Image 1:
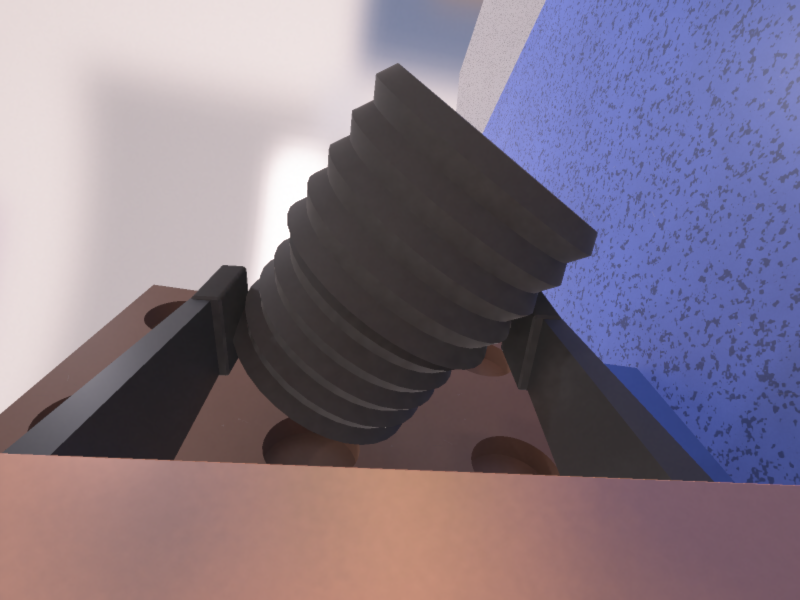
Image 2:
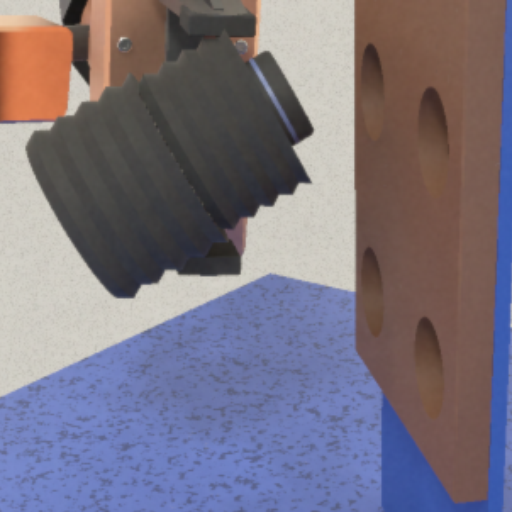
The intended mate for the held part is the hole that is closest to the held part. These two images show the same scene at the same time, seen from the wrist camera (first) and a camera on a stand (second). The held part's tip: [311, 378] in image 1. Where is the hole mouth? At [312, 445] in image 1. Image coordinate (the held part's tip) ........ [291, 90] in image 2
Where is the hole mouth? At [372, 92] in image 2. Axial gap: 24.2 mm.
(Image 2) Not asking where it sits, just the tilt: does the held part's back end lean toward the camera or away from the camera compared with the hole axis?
away
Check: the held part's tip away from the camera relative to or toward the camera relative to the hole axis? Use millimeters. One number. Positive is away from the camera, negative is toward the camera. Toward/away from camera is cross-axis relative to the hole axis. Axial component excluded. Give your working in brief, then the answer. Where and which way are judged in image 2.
Image 2: tip at [291, 90], hole at [372, 92]
Image 1: tip at [311, 378], hole at [312, 445]
Let g be the gap along the axis, d the offset away from image 2's camera, and s the offset downward in image 2
s ≈ -2.2 mm
In image 2 it looks 23.4 mm out along the axis: 0.97 g + 0.24 d = 23.4
In image 1 it looks 17.5 mm out along the axis: 0.71 g - 0.69 d + 0.1 s = 17.5
Solving: g = 24.3 mm, d = -0.7 mm
Answer: -0.7
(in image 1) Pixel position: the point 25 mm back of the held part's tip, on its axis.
[363, 314]
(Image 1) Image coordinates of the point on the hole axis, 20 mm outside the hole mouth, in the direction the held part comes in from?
[317, 391]
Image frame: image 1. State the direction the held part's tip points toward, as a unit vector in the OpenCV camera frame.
[-0.60, 0.71, 0.37]
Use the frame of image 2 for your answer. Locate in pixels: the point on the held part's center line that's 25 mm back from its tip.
[218, 134]
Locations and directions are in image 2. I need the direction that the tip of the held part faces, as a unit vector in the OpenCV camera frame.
[0.86, -0.49, -0.13]
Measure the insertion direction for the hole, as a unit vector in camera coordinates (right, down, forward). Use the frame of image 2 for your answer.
[0.99, -0.10, 0.10]
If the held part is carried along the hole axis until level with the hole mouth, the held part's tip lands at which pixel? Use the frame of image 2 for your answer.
[372, 84]
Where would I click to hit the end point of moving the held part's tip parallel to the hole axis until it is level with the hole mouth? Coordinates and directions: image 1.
[304, 444]
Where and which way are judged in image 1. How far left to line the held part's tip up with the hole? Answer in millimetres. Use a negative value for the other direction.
-2.3
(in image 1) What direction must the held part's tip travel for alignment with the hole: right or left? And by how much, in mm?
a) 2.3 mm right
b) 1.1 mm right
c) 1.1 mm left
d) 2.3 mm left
a
